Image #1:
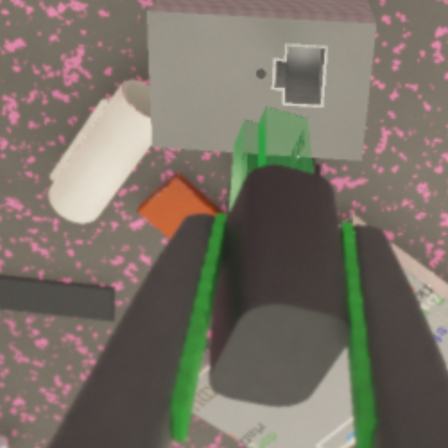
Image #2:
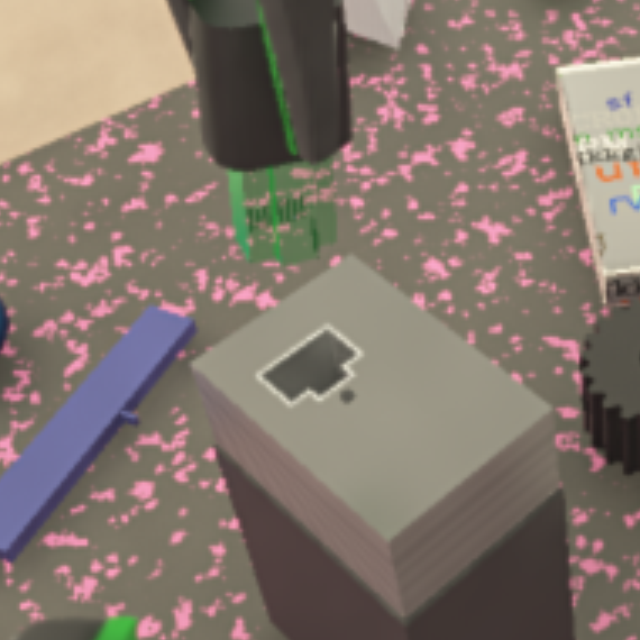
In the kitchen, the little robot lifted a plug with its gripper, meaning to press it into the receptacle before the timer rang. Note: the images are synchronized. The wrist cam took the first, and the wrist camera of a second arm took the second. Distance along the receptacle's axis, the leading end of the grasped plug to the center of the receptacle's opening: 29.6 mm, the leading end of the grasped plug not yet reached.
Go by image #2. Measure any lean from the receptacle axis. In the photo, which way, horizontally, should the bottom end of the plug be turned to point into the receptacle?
Right
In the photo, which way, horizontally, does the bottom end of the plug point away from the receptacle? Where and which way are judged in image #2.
Left
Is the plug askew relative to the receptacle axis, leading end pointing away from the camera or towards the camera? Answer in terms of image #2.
towards
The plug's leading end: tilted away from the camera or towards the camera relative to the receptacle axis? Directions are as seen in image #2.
towards
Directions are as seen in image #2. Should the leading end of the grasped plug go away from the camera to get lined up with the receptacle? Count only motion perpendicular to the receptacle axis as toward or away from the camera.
yes
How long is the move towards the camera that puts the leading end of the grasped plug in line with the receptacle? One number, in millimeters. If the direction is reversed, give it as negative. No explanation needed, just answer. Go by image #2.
-4.8
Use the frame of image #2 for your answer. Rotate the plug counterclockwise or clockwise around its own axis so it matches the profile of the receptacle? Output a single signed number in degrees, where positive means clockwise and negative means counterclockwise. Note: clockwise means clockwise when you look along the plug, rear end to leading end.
-18
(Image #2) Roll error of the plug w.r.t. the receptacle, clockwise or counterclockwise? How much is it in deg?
clockwise, 18°
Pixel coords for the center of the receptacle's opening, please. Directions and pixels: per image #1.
(304,76)
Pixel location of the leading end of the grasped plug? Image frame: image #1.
(273,140)
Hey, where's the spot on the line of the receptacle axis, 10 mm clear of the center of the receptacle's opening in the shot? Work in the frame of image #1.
(304,97)
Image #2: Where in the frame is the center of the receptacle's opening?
(309,364)
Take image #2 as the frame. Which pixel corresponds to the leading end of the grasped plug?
(286,241)
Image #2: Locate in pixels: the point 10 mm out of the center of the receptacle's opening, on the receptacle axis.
(298,318)
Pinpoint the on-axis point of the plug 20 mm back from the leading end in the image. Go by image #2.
(275,106)
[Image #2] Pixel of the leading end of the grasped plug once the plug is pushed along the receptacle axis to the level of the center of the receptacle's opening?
(321,387)
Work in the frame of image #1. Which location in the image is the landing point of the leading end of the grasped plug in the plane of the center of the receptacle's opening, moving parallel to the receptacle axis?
(281,67)
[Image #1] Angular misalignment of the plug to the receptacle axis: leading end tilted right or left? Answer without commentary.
left
